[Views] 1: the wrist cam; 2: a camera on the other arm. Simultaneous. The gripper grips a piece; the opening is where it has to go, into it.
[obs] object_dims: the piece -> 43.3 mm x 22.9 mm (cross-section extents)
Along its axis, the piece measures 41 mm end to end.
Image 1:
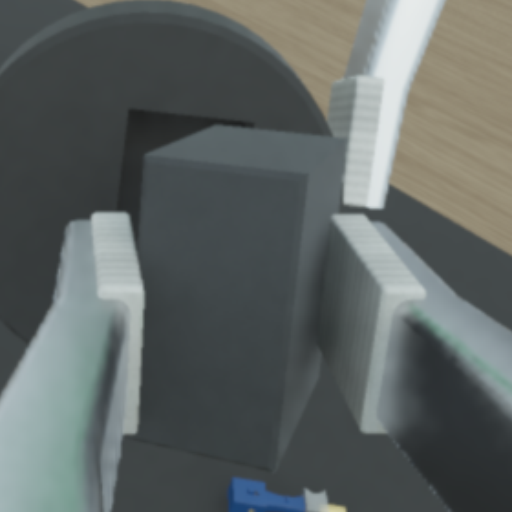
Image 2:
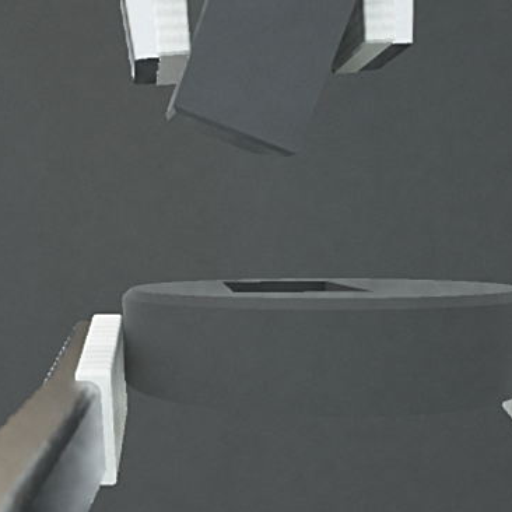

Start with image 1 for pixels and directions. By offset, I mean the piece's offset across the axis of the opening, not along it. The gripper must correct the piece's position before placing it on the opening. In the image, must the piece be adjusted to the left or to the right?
To the left
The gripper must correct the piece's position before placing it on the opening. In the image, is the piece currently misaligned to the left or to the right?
To the right
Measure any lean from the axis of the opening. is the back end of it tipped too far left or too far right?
left
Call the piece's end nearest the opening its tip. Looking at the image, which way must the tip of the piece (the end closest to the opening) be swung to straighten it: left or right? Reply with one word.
left
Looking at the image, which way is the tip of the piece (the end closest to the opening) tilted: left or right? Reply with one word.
right
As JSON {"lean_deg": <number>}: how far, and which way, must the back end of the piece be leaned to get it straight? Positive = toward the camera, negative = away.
{"lean_deg": -14}
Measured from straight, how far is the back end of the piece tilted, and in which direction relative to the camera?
14°, toward the camera
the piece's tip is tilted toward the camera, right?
no
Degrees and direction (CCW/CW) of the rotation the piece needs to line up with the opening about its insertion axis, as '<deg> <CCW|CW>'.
5 CW
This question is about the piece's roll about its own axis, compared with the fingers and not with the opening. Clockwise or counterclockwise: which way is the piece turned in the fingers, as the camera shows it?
clockwise
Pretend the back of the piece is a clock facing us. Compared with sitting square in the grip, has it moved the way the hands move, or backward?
It has moved the way the hands move, 2°.
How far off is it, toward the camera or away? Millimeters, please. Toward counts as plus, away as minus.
+2.6 mm
